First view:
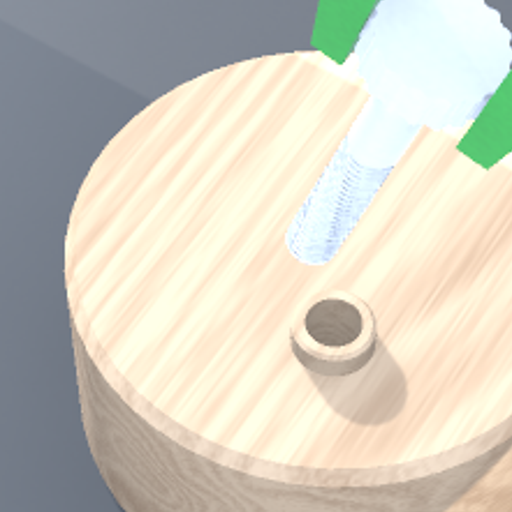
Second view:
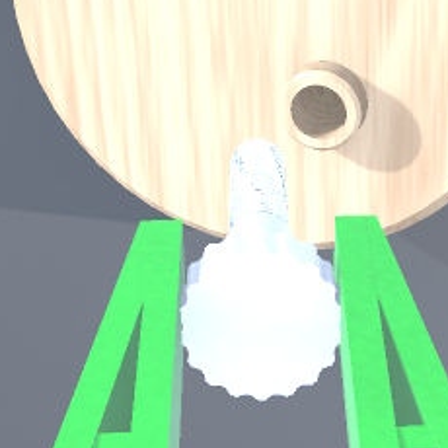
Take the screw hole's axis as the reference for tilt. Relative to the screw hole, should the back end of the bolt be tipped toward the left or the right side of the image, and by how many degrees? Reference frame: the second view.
Toward the left side, 17 degrees
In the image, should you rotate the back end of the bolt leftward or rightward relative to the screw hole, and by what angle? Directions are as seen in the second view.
Leftward, 17°
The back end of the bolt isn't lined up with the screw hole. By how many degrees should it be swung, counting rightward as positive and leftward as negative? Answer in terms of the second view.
-17°
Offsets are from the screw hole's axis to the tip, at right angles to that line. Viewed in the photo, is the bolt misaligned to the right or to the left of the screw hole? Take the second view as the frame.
Left
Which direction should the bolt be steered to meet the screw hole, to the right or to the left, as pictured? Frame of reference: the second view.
It should be steered to the right.
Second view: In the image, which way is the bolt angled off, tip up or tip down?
Tip down
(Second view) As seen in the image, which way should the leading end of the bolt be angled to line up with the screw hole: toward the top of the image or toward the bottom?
top
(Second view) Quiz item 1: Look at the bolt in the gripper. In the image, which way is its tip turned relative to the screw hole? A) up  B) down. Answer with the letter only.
B
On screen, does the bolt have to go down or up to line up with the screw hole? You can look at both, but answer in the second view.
Up
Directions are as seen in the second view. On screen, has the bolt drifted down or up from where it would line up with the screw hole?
Down
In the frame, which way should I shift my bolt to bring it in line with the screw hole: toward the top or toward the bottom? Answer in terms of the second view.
top
